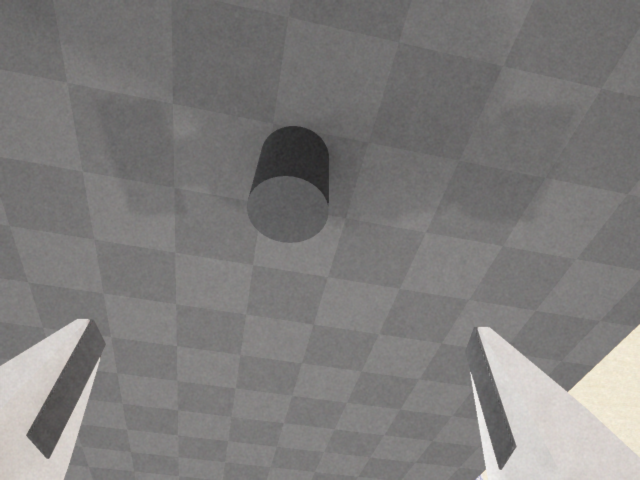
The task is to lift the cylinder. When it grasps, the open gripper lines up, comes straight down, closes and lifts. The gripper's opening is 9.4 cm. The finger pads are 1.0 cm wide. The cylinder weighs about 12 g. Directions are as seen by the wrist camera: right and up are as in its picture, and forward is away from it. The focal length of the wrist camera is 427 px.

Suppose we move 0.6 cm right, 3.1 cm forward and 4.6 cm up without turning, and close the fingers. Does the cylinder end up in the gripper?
Yes

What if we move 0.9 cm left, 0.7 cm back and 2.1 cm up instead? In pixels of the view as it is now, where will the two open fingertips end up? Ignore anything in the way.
[48, 248] and [444, 256]

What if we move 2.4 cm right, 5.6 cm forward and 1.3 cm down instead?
[236, 334] and [479, 339]
